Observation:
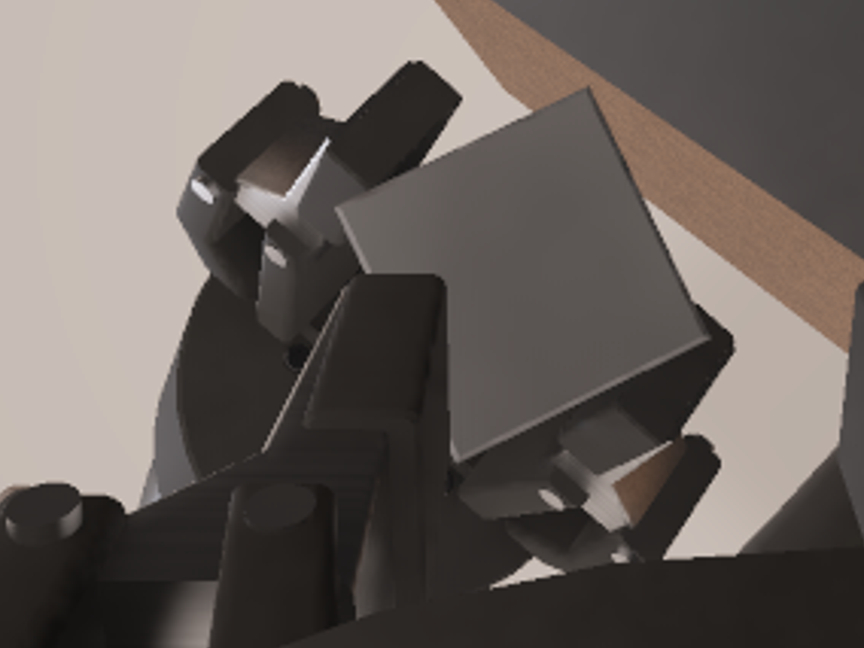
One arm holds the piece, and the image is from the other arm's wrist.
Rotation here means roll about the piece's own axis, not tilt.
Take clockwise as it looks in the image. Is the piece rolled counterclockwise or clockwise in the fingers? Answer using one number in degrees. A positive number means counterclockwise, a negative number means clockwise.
-22.9
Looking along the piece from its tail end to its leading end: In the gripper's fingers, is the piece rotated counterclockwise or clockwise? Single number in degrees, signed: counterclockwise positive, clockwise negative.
+22.9
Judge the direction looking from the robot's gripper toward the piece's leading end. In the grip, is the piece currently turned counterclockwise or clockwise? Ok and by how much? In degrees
Counterclockwise, 22.9 degrees
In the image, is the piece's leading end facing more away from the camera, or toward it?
Toward
